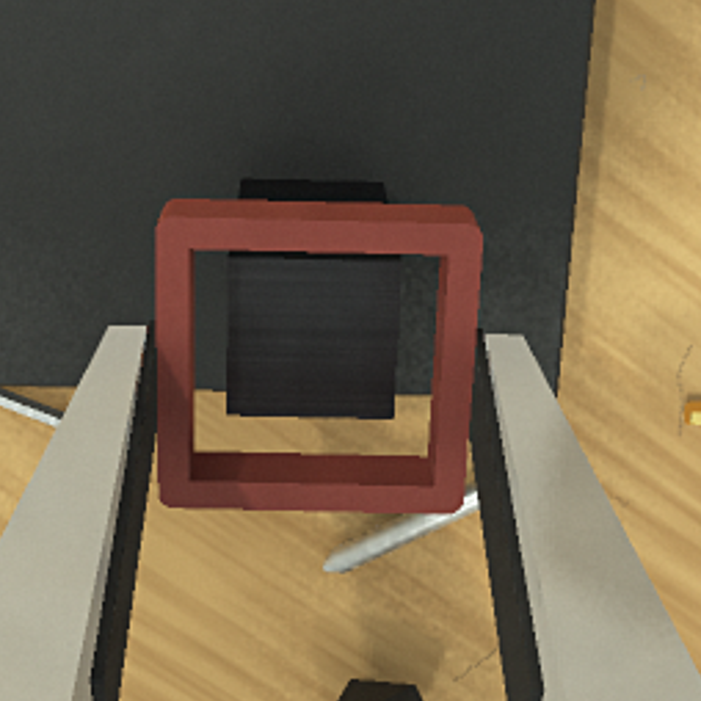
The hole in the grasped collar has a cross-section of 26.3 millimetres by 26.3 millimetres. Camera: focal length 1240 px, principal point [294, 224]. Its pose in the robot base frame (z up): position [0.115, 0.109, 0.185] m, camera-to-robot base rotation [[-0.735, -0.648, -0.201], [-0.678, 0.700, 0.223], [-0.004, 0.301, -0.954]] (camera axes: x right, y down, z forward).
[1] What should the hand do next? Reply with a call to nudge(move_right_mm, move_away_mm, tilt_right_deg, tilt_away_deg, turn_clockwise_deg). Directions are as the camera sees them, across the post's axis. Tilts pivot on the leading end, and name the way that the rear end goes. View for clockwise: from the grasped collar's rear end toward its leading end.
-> nudge(-0.2, 1.8, 0, 0, 0)

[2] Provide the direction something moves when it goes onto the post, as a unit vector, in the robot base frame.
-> [0.00, 0.00, -1.00]

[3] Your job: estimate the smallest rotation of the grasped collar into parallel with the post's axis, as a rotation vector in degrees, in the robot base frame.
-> [0, 0, 0]

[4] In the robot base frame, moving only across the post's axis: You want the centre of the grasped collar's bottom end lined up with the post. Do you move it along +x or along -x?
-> -x

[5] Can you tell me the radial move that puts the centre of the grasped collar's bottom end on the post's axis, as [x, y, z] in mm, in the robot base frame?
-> [-1.1, 1.4, 0.0]
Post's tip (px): [312, 340]
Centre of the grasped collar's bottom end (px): [314, 345]
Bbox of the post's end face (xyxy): [226, 257, 402, 419]
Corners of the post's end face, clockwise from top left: [227, 257], [402, 261], [393, 419], [226, 415]
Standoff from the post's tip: 5.8 mm
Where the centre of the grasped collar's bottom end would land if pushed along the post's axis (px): [313, 325]
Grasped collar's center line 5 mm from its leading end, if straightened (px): [314, 364]
